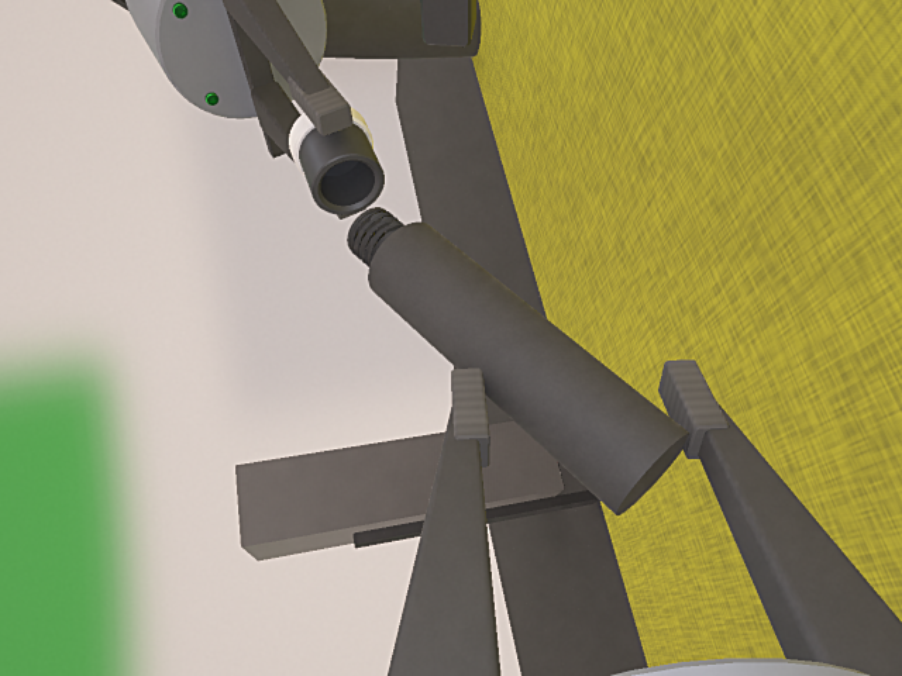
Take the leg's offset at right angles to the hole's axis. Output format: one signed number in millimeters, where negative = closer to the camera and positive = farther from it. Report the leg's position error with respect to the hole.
2
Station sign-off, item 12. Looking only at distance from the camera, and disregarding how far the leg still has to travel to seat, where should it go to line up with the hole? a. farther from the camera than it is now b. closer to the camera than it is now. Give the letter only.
b
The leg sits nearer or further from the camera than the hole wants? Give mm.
Further, 2 mm.
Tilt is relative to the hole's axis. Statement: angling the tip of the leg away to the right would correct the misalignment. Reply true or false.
true
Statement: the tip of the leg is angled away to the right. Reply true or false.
false
